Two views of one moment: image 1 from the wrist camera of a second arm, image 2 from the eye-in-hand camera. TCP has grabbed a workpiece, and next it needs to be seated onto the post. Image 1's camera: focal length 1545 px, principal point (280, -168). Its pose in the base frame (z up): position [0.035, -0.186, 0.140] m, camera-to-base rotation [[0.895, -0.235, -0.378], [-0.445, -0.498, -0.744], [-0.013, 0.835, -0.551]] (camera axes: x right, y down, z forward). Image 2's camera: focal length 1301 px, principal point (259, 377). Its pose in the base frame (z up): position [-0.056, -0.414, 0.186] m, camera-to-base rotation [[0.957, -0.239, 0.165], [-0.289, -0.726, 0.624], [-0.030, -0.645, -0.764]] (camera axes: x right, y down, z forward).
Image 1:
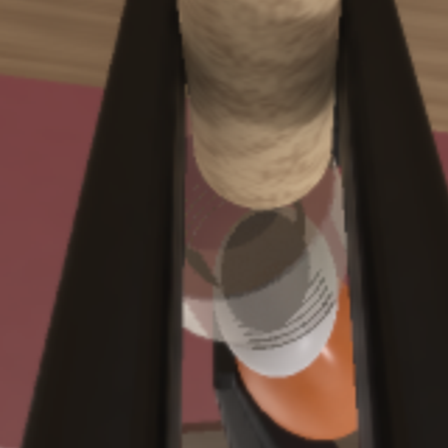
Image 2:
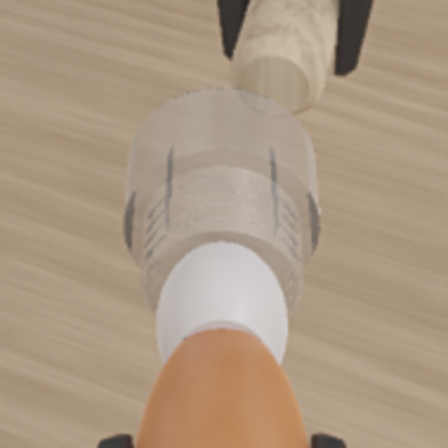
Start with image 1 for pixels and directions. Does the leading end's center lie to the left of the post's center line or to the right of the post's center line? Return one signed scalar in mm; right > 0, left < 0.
-4
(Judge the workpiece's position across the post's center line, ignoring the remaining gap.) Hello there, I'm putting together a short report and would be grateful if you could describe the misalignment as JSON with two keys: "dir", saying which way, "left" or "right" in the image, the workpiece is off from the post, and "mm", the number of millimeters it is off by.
{"dir": "left", "mm": 4}
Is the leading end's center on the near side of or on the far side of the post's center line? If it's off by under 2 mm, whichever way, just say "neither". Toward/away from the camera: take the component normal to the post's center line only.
Far side
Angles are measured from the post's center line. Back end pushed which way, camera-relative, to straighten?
Away from the camera.
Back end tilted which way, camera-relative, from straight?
Toward the camera.
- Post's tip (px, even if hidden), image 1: (262, 150)
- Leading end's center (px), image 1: (220, 186)
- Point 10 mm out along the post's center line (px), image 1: (264, 197)
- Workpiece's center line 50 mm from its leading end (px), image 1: (314, 362)
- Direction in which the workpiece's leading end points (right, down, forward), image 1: [-0.19, -0.59, -0.79]
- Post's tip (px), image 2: (274, 85)
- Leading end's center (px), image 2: (221, 165)
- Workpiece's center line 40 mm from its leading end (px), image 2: (222, 433)
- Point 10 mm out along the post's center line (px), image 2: (260, 137)
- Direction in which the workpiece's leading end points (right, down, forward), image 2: [-0.02, -0.72, 0.69]
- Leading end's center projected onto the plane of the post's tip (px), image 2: (241, 97)
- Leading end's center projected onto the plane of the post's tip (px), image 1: (216, 126)
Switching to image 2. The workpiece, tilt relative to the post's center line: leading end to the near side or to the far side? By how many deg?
Far side, 4.0°
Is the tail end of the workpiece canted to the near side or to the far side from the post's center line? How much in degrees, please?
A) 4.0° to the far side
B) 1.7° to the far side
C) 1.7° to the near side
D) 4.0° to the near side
D
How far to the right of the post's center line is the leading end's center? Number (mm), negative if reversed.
-3
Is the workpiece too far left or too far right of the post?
left
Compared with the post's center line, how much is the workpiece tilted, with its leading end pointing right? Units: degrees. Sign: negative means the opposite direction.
-10.1
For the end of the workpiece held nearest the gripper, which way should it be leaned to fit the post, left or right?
left
